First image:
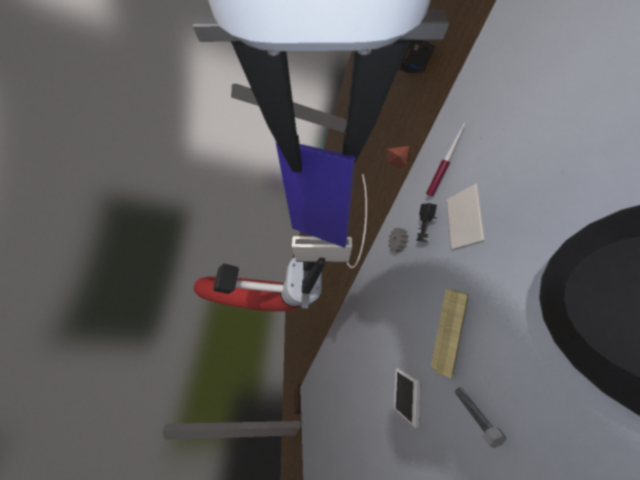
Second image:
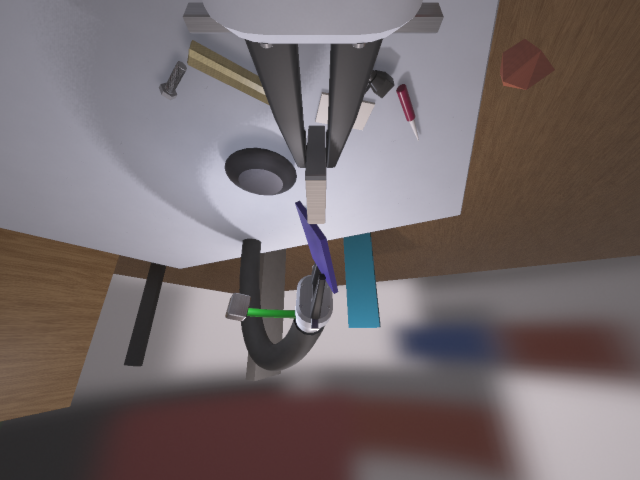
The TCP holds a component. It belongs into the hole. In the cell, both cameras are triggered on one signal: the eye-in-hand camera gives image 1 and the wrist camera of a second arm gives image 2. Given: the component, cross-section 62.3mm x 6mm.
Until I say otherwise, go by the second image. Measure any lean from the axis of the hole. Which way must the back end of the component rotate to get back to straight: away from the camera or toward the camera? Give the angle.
Away from the camera, 1.9°
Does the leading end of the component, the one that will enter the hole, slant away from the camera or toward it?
away
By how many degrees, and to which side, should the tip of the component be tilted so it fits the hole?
9.5° to the right
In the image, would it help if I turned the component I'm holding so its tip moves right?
Yes
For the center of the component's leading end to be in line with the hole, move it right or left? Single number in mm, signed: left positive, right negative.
-7.8
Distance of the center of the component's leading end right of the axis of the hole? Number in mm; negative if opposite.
-7.8
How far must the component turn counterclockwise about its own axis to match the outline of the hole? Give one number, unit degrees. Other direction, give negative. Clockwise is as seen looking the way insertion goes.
25.7
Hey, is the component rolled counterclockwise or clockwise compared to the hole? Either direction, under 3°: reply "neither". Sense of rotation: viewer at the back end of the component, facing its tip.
Clockwise
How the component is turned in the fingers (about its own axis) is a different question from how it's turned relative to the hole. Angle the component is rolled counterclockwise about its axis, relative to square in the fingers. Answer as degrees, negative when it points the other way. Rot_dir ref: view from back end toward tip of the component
-25.9
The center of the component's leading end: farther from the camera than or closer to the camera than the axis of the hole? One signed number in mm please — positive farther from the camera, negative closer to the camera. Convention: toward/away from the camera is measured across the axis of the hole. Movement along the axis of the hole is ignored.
-3.2
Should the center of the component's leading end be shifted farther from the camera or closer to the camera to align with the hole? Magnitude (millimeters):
3.2 mm farther
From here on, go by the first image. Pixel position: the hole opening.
(322, 241)
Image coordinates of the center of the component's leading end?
(318, 236)
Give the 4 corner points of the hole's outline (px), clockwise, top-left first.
(295, 238), (348, 239), (349, 244), (295, 243)
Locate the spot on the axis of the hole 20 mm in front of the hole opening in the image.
(322, 232)
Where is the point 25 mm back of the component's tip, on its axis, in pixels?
(317, 219)
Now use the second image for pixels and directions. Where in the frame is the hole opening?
(316, 195)
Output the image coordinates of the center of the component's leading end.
(309, 218)
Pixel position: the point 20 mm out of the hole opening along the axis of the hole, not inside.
(317, 211)
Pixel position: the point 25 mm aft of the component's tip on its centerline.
(314, 235)
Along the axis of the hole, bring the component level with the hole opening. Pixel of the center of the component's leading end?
(308, 197)
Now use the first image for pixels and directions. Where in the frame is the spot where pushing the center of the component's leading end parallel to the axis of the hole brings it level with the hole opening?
(319, 247)
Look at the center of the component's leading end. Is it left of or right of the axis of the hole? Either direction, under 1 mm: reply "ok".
Left
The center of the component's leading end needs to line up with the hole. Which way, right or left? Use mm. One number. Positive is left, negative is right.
-3.7
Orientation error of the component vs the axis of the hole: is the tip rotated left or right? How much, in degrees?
1.1° right
